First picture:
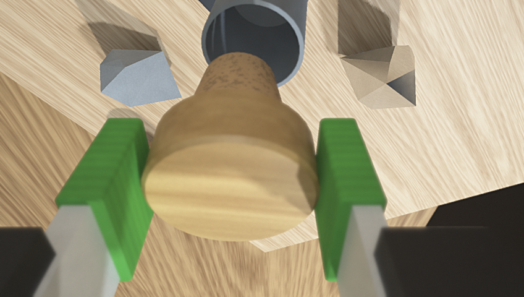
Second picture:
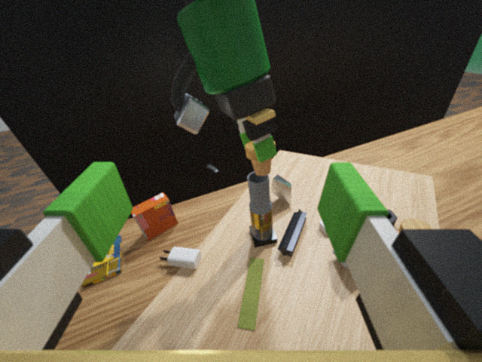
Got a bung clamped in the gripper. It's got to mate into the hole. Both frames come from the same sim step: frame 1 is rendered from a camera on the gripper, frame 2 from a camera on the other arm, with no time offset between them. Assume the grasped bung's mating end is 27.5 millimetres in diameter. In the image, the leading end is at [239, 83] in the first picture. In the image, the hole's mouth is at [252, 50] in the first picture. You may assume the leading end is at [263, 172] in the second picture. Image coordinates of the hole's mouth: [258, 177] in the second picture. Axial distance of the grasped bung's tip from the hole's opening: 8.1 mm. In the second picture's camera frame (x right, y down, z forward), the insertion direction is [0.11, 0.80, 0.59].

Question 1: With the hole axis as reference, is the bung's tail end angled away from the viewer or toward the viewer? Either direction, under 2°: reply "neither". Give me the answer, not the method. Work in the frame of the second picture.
away

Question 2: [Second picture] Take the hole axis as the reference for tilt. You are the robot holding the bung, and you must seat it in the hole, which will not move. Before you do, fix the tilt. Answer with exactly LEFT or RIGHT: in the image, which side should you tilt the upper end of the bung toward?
RIGHT

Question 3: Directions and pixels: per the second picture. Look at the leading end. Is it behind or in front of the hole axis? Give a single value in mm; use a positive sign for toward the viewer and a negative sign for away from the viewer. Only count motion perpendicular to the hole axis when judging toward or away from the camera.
0.2
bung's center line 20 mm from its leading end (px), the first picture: [236, 131]
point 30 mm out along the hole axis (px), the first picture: [235, 118]
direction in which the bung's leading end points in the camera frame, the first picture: [0.00, -0.74, 0.68]
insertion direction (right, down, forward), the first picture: [0.12, -0.73, 0.67]
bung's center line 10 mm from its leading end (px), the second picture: [262, 165]
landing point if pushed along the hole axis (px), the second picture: [263, 176]
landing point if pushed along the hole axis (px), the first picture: [243, 68]
